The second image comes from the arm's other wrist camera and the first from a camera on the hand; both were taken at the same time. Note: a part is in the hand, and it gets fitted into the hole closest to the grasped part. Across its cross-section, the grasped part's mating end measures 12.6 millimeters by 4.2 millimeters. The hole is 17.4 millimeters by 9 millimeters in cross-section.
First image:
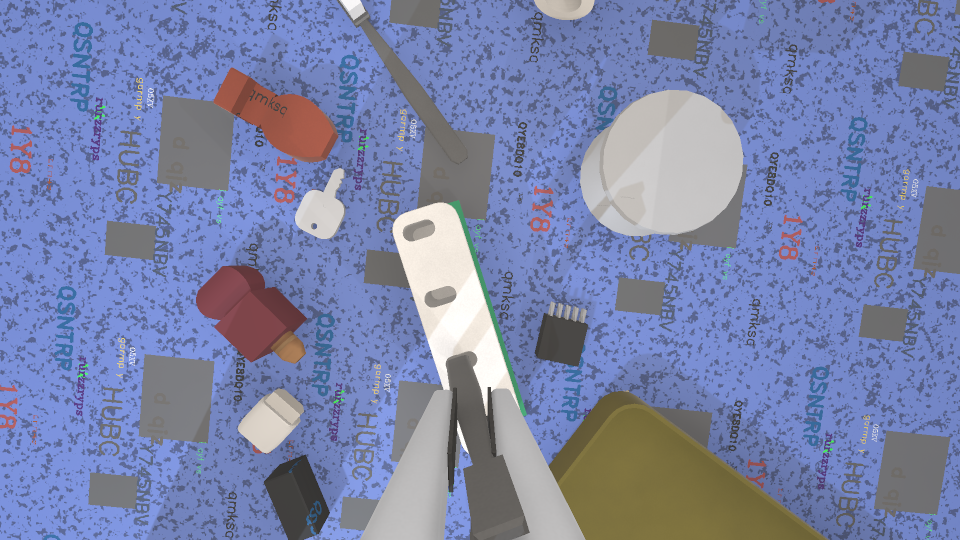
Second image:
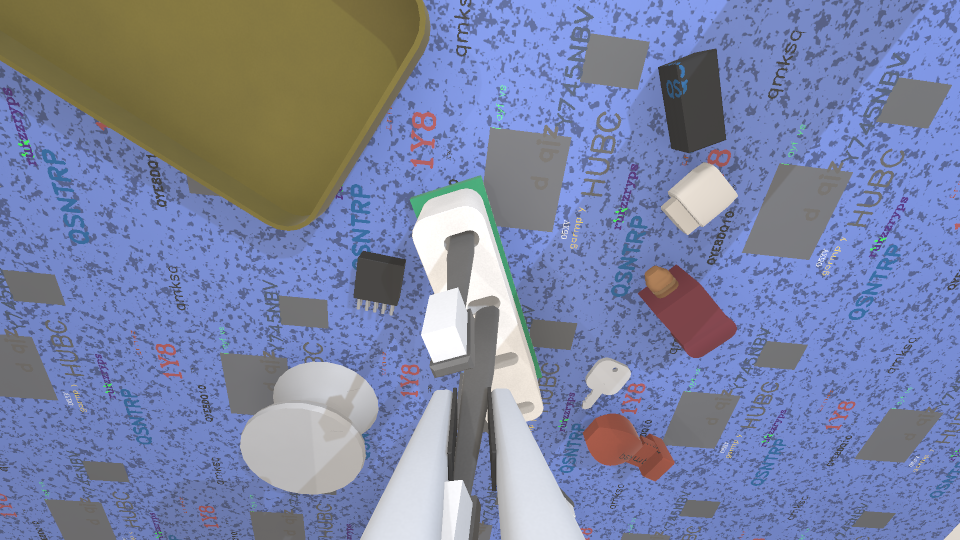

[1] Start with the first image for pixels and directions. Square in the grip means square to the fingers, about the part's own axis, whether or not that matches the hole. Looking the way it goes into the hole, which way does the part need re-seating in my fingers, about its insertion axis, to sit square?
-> Clockwise

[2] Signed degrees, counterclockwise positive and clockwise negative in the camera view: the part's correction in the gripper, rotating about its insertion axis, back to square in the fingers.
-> -15°

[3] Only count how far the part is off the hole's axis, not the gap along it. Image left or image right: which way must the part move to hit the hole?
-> Image right

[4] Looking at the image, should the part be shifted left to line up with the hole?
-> No

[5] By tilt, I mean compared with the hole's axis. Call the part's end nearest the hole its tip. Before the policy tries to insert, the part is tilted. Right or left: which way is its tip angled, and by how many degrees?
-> Left, 6 degrees

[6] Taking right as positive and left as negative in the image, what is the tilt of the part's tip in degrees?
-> -6°

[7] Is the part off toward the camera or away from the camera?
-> toward the camera

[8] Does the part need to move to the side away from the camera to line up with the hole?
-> Yes
